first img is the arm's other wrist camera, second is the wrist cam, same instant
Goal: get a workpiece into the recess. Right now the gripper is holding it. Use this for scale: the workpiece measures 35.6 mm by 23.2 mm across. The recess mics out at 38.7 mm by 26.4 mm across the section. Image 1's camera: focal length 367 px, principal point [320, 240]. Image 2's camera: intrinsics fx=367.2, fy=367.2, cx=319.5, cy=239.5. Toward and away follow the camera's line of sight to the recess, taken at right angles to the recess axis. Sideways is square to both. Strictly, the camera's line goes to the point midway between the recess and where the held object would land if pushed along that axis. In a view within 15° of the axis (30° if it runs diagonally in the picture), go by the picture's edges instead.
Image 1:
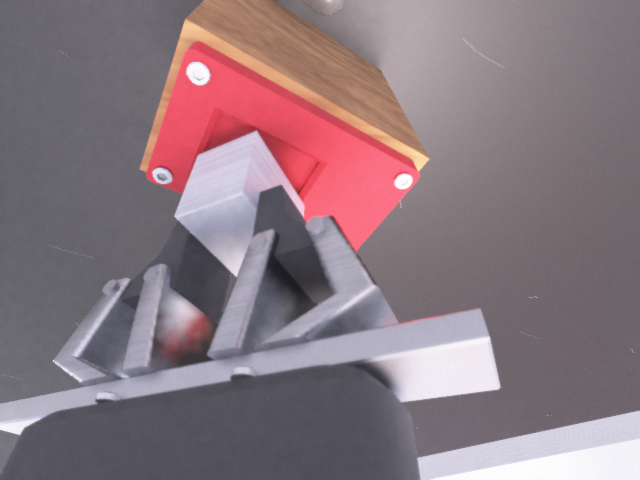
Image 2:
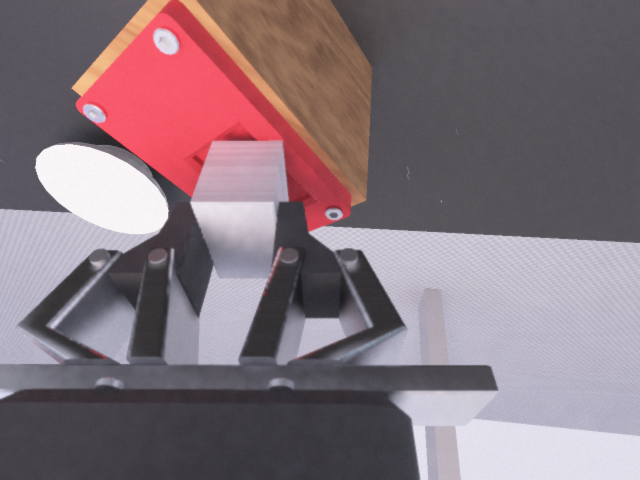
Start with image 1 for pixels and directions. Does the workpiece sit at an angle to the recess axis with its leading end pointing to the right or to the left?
Right

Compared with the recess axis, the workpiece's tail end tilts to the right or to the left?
Left

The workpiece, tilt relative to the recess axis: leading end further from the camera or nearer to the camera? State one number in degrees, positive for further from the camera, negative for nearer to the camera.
-7

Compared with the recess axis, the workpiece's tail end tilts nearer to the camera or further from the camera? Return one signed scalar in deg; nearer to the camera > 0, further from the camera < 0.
-7
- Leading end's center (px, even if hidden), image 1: [254, 180]

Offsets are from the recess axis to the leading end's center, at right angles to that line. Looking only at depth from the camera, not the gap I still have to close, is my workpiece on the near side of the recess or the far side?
It's on the far side.
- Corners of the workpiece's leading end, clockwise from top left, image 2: [214, 141], [281, 141], [289, 215], [234, 215]
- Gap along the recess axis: 2.5 mm
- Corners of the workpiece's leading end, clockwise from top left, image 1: [200, 154], [256, 131], [302, 203], [253, 219]
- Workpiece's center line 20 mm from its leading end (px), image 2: [247, 220]
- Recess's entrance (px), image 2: [252, 181]
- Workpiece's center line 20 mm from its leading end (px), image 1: [247, 219]
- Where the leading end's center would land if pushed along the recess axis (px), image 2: [256, 177]
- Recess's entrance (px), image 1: [256, 170]
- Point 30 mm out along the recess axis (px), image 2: [232, 244]
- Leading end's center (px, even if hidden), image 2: [255, 182]
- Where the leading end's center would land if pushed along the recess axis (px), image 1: [255, 177]

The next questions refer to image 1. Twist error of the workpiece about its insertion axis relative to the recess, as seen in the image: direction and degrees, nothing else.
clockwise 35°

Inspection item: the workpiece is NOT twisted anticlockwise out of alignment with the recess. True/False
True
